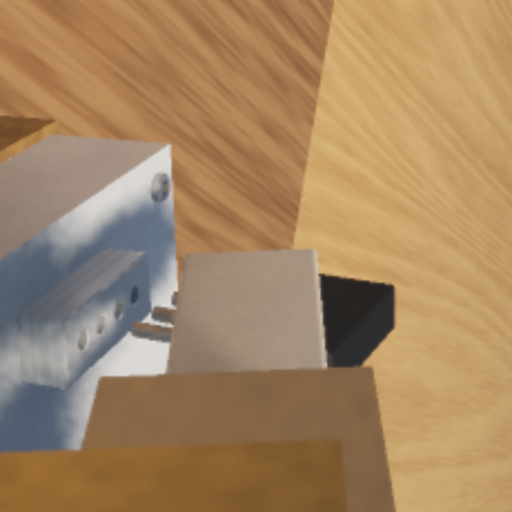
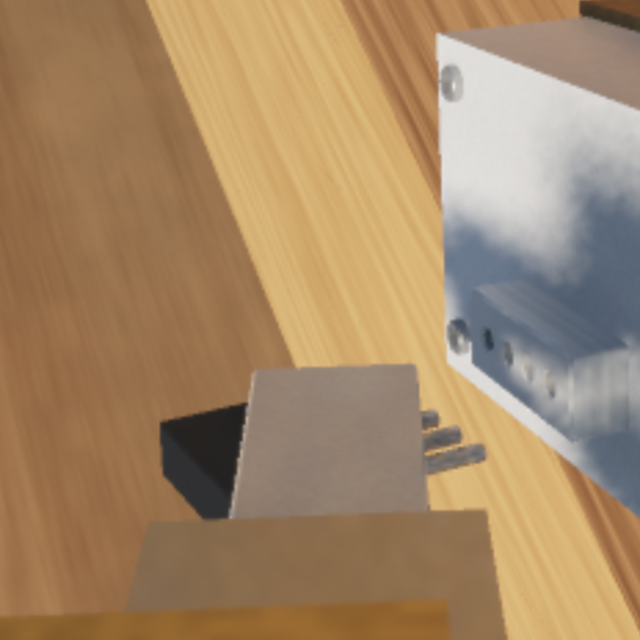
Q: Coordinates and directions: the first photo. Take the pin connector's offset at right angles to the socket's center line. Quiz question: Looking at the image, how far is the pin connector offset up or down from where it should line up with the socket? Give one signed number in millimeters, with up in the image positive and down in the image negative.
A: +2.4 mm
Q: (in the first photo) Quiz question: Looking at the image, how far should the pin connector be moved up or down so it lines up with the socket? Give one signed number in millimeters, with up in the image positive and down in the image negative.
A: -2.4 mm
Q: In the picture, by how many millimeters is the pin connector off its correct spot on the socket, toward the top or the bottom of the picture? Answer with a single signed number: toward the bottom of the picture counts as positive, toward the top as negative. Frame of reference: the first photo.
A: -2.4 mm
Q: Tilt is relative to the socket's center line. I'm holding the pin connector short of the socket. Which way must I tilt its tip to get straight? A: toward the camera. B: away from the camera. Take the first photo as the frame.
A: A
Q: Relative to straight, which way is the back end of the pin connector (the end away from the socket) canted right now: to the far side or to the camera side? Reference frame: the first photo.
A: Camera side
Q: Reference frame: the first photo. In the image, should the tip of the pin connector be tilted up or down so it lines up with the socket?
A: down
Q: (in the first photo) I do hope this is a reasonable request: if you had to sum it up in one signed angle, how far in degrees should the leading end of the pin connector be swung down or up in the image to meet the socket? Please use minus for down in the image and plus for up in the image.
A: -2°
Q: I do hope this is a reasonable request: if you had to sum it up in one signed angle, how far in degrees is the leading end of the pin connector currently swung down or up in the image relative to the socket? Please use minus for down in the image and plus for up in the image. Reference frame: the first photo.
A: +2°
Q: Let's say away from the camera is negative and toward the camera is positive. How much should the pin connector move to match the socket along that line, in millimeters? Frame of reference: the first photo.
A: -4.9 mm
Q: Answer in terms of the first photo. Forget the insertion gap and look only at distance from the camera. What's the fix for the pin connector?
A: Move it away from the camera.
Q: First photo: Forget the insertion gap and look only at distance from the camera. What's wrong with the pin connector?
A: Too close to the camera.
